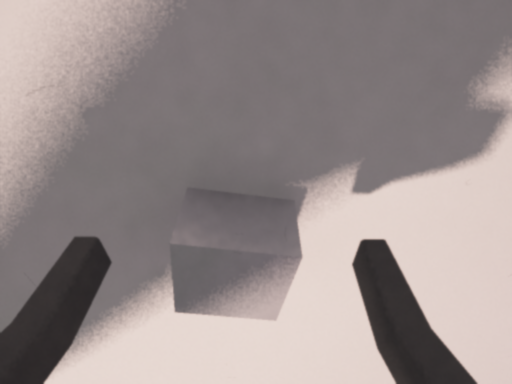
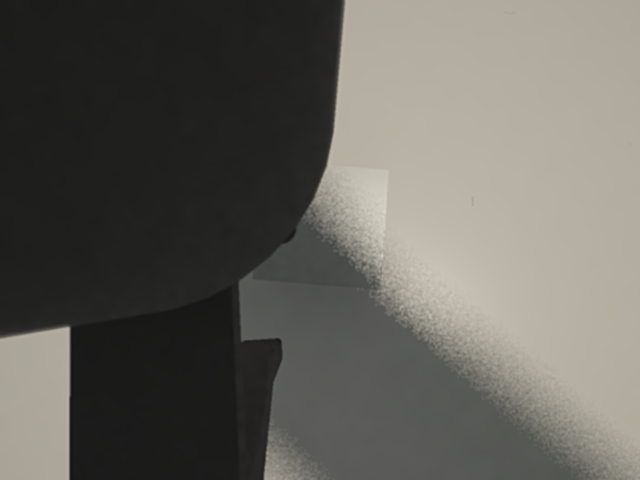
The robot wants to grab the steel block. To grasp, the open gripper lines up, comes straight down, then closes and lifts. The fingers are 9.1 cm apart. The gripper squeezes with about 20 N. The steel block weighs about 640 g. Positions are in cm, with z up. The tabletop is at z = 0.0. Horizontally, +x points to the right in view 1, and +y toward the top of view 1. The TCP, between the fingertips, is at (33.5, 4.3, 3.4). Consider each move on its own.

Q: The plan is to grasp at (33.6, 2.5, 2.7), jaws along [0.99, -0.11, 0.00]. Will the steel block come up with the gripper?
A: No

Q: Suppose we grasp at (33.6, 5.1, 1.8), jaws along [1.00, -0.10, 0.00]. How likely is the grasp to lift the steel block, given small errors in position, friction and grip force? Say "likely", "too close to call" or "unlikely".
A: unlikely

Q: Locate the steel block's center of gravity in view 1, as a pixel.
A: (233, 257)

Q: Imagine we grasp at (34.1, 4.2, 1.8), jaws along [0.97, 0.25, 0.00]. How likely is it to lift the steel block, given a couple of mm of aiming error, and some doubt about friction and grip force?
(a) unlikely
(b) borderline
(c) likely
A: a

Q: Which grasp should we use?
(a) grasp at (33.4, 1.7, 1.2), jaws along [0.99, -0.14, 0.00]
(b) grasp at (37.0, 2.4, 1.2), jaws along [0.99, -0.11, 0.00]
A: (a)

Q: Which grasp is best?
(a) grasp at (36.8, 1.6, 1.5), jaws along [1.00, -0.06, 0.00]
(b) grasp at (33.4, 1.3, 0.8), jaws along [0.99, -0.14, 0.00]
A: (b)

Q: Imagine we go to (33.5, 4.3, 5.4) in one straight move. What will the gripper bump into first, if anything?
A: Nothing

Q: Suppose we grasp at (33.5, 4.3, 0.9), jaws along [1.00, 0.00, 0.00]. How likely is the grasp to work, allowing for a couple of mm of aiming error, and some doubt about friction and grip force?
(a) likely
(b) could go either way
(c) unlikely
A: b

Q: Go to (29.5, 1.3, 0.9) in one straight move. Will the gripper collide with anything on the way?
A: Yes.
